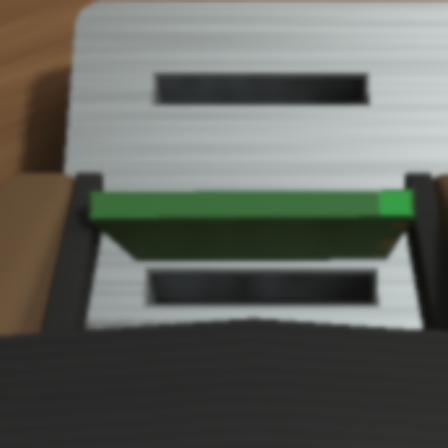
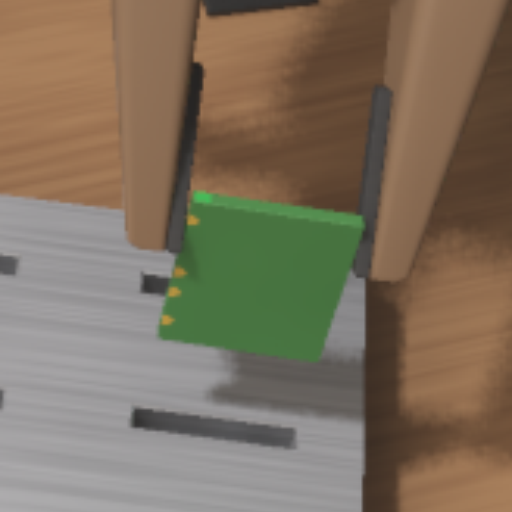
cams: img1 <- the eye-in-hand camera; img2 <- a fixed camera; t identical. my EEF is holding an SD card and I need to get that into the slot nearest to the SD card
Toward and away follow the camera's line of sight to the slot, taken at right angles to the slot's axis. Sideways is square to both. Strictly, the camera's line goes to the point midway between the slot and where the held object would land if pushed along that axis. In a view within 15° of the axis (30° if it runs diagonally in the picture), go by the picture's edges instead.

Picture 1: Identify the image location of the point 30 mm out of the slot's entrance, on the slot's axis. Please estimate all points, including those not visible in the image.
(262, 207)
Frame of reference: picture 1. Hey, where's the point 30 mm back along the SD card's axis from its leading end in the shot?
(251, 208)
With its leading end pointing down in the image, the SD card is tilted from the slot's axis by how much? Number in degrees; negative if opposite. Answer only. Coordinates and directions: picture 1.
-9
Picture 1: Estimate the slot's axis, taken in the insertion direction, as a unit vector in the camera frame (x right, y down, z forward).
[0.00, 0.49, 0.87]
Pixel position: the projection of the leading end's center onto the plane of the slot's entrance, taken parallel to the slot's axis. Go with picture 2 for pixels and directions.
(216, 414)
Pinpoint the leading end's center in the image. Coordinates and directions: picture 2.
(237, 345)
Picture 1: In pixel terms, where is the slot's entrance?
(261, 287)
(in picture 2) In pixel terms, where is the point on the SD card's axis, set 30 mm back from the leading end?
(275, 217)
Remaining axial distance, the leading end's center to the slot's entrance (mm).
22.9 mm
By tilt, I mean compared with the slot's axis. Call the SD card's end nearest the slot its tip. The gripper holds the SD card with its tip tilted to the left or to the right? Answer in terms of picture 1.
The tip is tilted to the right.
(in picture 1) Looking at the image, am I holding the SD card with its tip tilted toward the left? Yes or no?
No
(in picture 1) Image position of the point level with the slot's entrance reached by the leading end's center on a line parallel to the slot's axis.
(260, 305)
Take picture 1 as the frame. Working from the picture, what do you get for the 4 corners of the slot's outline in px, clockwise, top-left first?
(148, 272), (373, 272), (375, 302), (147, 302)
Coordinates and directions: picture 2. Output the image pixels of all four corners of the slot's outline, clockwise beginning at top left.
(134, 405), (297, 427), (296, 447), (132, 425)
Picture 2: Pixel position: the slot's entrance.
(214, 426)
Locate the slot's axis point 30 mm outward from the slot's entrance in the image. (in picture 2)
(243, 335)
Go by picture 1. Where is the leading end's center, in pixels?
(261, 250)
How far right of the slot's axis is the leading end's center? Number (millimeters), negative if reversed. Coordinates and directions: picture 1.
-0.1
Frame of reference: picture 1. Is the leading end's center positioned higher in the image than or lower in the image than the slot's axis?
Lower
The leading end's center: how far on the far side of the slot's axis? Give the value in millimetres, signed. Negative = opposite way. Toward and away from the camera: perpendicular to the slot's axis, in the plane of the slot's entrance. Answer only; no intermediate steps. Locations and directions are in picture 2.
2.0
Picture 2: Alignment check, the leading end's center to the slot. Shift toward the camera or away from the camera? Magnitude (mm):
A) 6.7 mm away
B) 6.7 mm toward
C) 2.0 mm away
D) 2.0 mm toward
D
